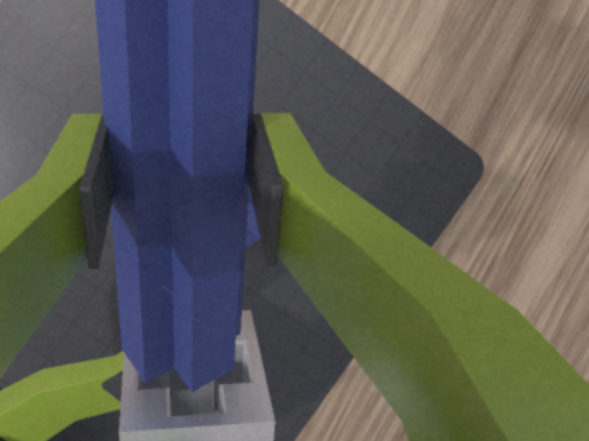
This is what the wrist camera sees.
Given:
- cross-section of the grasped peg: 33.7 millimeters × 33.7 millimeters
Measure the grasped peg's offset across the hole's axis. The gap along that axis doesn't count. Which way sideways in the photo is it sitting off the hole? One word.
left
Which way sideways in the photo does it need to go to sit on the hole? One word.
right
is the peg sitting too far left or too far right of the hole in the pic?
too far left
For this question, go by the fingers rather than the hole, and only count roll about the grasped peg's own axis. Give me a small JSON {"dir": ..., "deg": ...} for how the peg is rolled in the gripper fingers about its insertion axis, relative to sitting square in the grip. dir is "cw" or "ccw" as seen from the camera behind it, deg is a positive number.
{"dir": "ccw", "deg": 32}
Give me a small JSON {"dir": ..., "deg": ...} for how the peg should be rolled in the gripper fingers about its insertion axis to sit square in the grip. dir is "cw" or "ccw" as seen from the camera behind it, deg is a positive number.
{"dir": "cw", "deg": 32}
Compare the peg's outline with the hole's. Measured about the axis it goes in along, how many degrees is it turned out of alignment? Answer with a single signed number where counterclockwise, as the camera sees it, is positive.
+29 degrees
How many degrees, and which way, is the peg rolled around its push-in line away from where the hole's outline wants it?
29° counterclockwise.
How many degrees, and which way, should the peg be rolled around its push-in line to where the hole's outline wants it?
29° clockwise.
